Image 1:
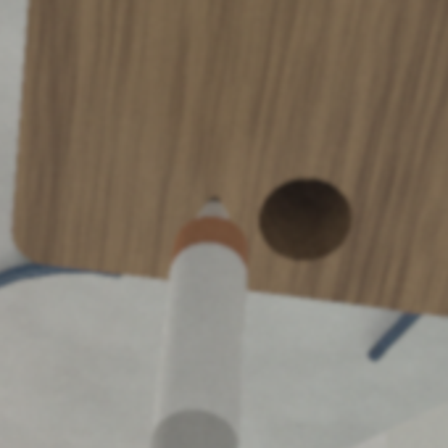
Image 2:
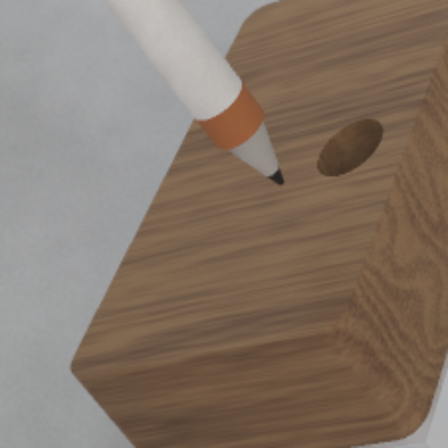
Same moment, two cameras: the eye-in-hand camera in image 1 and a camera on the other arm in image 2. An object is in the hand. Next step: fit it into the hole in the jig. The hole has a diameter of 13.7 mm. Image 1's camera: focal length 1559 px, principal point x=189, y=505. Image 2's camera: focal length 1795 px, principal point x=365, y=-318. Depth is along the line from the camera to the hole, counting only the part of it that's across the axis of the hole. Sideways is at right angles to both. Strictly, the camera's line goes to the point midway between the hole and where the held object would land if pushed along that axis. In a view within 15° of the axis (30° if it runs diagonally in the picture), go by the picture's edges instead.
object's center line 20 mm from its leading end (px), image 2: x=219, y=101
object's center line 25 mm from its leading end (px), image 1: x=207, y=294
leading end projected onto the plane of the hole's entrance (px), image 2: x=303, y=211
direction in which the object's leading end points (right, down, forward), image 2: [0.51, 0.79, 0.35]
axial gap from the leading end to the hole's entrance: 6.9 mm
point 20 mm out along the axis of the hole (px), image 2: x=290, y=65
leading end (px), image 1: x=215, y=198
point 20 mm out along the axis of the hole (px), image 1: x=309, y=291
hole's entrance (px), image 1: x=305, y=220
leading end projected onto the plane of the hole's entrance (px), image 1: x=215, y=176

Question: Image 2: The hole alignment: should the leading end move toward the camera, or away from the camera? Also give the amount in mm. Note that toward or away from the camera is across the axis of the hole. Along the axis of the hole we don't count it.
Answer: 7.0 mm away
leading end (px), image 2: x=282, y=183

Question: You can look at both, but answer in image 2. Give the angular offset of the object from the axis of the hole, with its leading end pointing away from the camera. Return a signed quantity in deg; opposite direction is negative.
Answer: +2
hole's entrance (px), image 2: x=350, y=147
